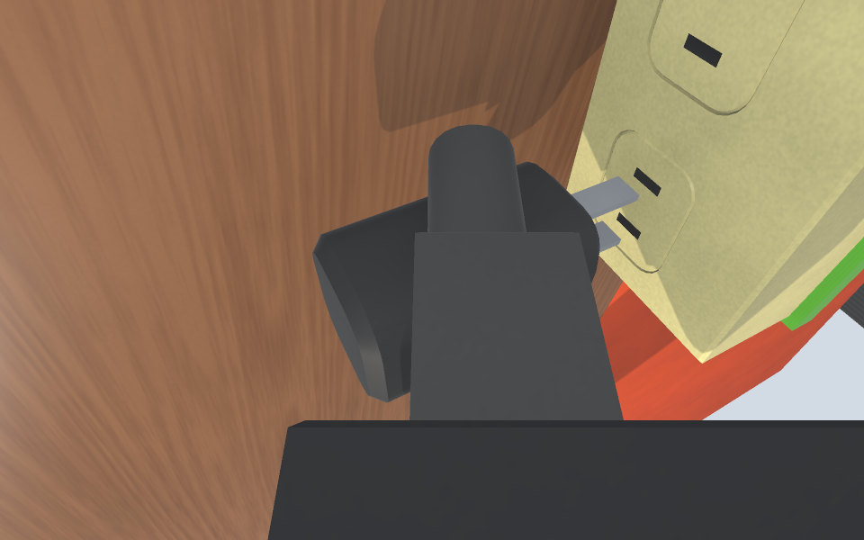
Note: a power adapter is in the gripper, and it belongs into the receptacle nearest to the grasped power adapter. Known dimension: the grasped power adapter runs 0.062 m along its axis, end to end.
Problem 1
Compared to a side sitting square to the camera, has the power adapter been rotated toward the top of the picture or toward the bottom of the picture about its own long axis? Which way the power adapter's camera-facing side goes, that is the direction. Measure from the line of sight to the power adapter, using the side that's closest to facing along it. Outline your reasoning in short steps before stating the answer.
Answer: Across its tip, its midline runs from [610, 201] to [630, 220]
Square to the camera, that would run from [614, 196] to [626, 224]
So it's rolled about 34° toward the top of the picture
Final answer: Up

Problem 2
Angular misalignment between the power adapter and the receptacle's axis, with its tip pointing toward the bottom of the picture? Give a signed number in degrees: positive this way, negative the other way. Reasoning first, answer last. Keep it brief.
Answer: Tip at [620, 210]
50 mm back along its center line: [403, 299]
If it were straight, that would be at [403, 299]
The difference has a component of 0.2 px toward the bottom of the picture
At about 5.5 px/mm, that's 0.2 / 5.5 = 0.0 mm
Its rear end leans asin(0.0 / 50) = 0° that way
Final answer: 0

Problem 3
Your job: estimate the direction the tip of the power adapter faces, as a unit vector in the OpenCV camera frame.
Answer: [0.89, -0.36, 0.28]

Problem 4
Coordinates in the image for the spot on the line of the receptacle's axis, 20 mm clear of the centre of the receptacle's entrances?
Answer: [559, 236]

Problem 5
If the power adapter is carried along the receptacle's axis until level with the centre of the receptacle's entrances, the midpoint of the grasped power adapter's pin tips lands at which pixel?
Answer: [636, 204]

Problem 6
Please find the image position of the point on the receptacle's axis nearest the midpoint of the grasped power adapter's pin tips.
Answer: [621, 211]
